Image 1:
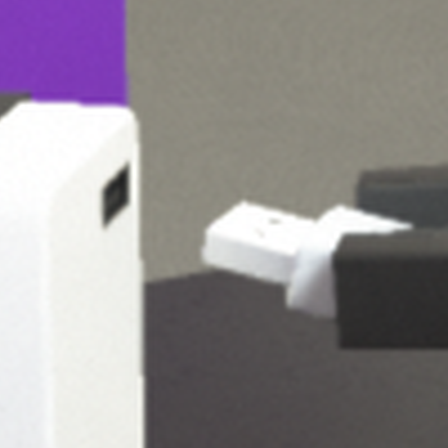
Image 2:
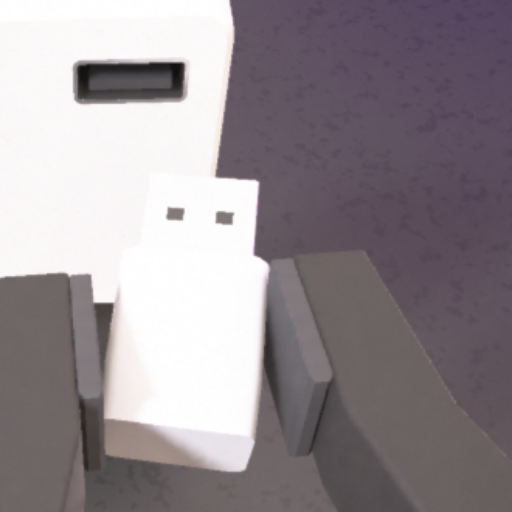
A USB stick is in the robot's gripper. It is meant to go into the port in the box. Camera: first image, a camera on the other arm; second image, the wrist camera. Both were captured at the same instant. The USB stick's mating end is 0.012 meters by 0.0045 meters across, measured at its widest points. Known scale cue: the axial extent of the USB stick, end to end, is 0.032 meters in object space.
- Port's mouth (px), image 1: (116, 195)
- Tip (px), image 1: (222, 232)
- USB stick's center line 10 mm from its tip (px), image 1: (296, 252)
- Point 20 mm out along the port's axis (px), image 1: (276, 204)
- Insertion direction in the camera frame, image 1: [-0.98, -0.07, 0.19]
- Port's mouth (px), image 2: (130, 81)
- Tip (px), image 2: (202, 188)
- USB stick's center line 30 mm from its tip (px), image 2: (175, 427)
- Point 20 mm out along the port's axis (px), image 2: (134, 197)
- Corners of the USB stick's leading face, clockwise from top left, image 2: (150, 171), (259, 179), (253, 205), (149, 197)
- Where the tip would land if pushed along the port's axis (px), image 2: (196, 126)
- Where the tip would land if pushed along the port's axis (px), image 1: (134, 227)

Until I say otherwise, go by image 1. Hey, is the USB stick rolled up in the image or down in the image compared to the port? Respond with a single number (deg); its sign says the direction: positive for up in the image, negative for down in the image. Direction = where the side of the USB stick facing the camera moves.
-1

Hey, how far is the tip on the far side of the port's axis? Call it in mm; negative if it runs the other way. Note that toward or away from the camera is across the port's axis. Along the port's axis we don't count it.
+10

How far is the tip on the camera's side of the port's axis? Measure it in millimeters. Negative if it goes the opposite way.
-10

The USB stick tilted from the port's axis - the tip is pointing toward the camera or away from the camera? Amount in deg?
Away, 5°

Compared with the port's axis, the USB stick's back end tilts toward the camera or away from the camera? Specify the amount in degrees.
Toward, 5°

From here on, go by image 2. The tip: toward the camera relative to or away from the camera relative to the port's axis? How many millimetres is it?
Away, 7 mm

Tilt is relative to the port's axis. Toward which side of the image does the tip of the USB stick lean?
Right

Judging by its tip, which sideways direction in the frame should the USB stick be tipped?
Left
